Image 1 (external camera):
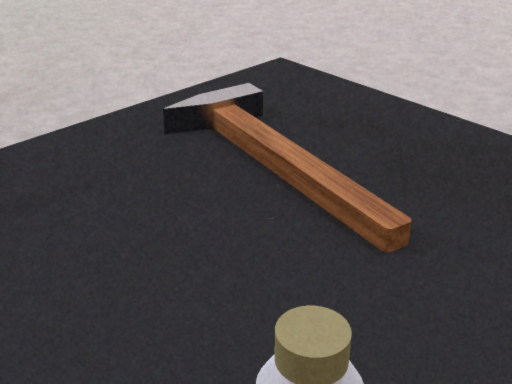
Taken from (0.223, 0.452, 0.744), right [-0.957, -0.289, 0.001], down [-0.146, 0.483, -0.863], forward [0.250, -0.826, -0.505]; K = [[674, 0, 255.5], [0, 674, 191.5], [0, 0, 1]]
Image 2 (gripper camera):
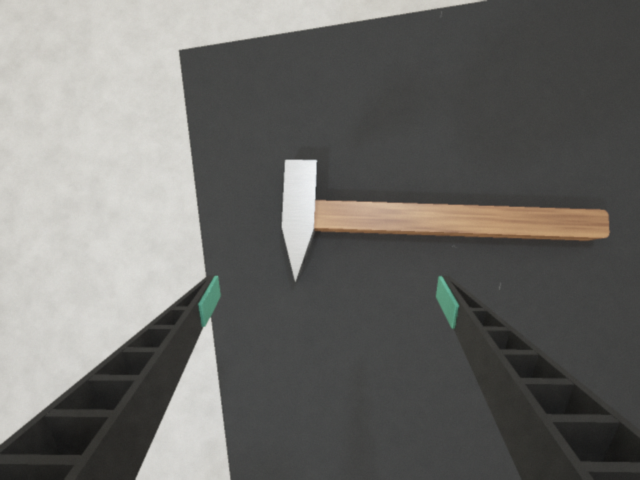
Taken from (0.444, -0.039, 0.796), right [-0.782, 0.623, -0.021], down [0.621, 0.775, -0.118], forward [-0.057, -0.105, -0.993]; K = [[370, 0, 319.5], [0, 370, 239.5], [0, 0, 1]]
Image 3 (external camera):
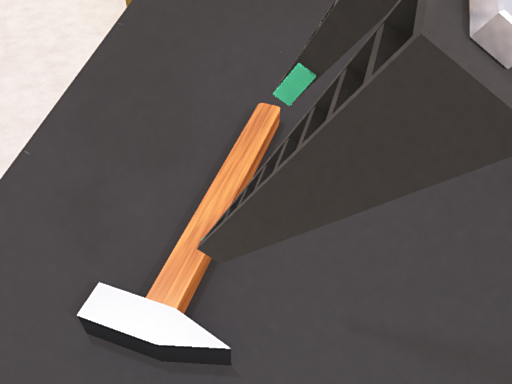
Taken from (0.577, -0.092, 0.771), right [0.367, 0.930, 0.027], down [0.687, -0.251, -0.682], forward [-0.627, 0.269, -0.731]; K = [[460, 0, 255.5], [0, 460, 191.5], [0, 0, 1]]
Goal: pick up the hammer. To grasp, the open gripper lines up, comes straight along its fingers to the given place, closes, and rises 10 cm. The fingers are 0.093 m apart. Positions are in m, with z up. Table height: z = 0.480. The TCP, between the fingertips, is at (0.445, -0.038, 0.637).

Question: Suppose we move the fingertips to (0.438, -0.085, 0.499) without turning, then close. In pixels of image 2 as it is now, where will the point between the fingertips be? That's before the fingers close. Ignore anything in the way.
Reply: (298, 234)

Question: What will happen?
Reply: It's held firmly, and lifts cleanly.

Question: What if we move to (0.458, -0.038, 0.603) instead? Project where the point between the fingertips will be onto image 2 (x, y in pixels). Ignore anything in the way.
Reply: (308, 300)

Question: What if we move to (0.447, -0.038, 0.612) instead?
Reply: (324, 288)
